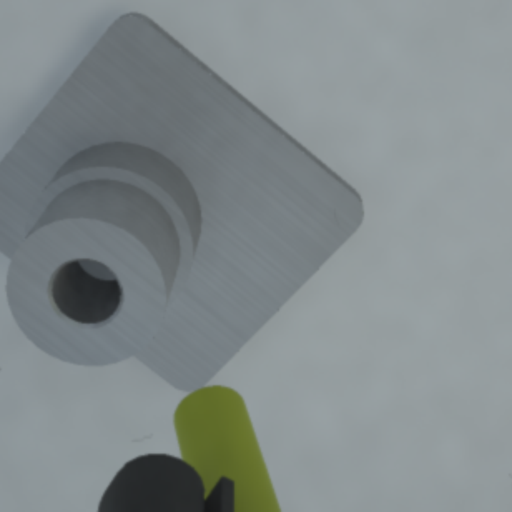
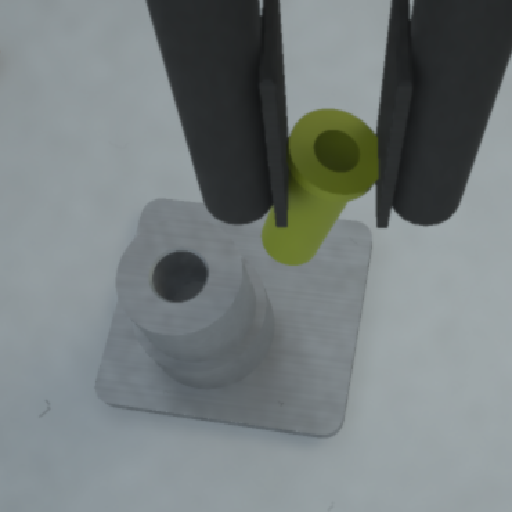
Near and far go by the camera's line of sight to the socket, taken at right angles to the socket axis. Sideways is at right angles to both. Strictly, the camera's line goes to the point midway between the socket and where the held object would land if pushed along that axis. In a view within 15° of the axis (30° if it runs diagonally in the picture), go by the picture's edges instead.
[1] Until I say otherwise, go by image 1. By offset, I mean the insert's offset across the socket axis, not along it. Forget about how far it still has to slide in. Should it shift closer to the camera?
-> Yes

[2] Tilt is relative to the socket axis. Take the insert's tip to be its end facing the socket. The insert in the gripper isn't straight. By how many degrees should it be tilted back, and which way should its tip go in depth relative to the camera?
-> 5°, tip away from the camera

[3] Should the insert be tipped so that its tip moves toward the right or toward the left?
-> Its tip should move toward the right.

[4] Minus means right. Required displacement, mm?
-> 21 mm
